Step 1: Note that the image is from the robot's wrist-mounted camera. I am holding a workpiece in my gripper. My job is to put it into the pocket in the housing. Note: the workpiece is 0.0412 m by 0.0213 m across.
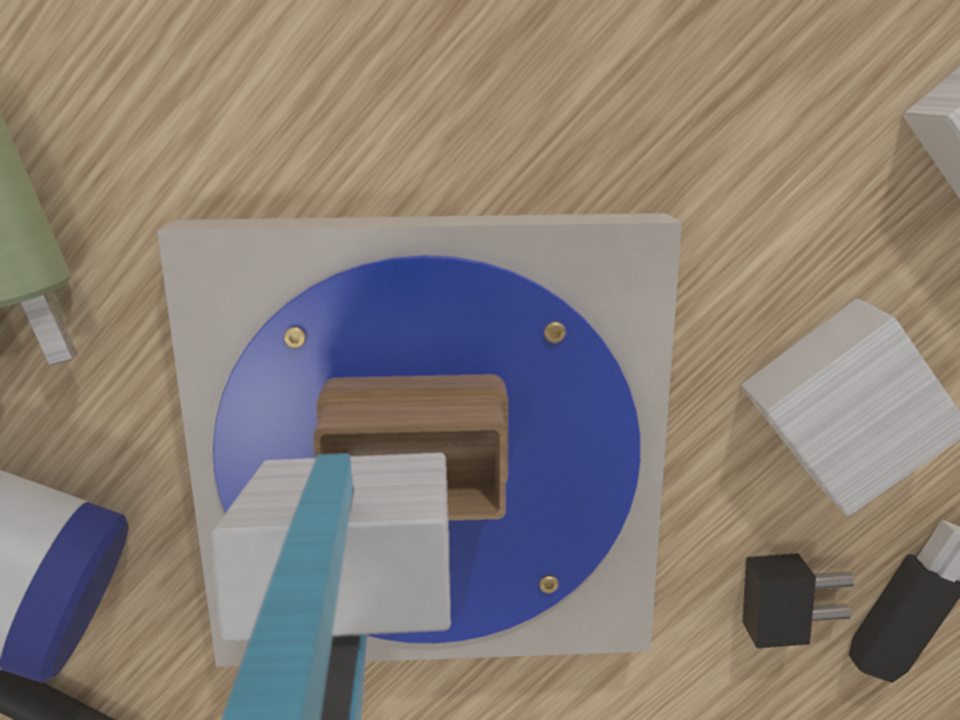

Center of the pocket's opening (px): [411, 474]
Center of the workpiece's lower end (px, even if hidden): [356, 500]
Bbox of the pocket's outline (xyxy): [319, 429, 500, 518]
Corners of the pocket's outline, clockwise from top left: [319, 434], [500, 429], [499, 513], [325, 518]
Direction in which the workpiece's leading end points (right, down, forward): [-0.05, -0.17, 0.99]
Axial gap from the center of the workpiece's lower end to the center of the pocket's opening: 8.3 mm
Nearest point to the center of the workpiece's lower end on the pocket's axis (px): [410, 491]
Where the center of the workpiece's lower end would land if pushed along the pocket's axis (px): [360, 483]

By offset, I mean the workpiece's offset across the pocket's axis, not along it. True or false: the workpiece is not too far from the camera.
False

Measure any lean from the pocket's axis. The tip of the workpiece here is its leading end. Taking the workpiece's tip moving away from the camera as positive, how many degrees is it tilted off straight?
9°

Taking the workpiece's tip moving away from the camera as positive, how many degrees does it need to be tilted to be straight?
-9°

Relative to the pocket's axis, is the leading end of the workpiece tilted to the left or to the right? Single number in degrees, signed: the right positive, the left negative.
1

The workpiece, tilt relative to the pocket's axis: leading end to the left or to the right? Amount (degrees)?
Right, 1°
